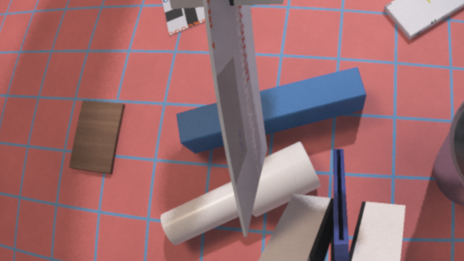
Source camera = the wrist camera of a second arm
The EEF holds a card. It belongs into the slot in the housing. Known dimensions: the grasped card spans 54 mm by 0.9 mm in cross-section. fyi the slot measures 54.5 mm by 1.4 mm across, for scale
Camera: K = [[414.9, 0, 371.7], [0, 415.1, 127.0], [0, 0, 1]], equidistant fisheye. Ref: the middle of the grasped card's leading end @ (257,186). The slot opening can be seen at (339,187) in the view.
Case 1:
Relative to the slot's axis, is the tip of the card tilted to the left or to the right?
right

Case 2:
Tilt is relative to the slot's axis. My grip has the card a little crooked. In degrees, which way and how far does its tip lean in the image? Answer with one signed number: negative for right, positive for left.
-3°

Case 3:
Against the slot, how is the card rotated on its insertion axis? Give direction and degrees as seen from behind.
Anticlockwise 2°

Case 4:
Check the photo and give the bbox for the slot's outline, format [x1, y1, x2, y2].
[336, 150, 343, 238]

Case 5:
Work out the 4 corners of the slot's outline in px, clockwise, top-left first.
(336,150), (340,150), (343,237), (338,238)

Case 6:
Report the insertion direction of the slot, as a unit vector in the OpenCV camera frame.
[-0.04, 0.91, 0.41]

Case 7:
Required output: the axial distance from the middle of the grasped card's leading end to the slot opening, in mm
0.2 mm

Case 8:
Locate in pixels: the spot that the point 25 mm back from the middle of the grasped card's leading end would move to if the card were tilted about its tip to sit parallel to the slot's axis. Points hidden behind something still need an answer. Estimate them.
(250,116)

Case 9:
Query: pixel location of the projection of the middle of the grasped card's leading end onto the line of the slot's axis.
(339,186)

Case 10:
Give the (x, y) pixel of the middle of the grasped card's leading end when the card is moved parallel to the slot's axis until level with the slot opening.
(257,186)

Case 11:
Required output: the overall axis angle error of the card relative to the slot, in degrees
3°
